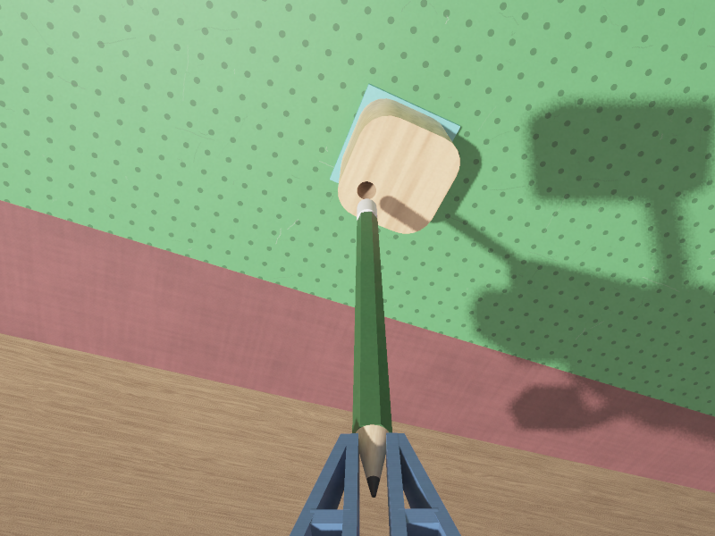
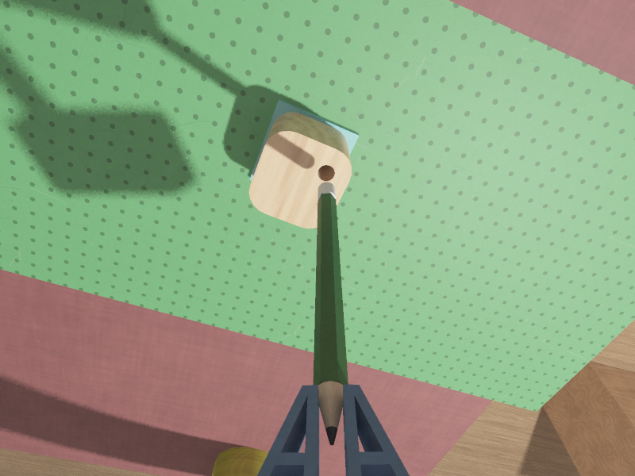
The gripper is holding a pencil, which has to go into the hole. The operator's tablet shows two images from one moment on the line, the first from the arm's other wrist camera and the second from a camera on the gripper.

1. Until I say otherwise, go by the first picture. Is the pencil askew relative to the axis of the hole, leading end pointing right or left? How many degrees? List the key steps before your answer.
Leading end at [366, 206]
50 mm back along its center line: [368, 278]
If it were straight, that would be at [368, 277]
The difference has a component of 0.2 px right
At about 3.52 px/mm, that's 0.2 / 3.52 = 0.1 mm
Its tail end leans asin(0.1 / 50) = 0° that way
Answer: 0°
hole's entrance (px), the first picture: [366, 190]
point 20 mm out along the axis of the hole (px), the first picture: [367, 210]
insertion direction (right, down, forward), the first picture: [0.01, -0.52, 0.85]
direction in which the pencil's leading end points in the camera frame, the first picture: [0.01, -0.53, 0.85]
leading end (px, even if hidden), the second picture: [326, 189]
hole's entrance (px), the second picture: [326, 173]
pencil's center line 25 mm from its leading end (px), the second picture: [327, 216]
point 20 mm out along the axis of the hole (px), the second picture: [326, 191]
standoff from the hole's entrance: 17.3 mm
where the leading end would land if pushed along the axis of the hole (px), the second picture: [326, 173]
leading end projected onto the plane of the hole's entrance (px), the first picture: [366, 190]
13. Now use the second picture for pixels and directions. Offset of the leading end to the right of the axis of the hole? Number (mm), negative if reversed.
0.0
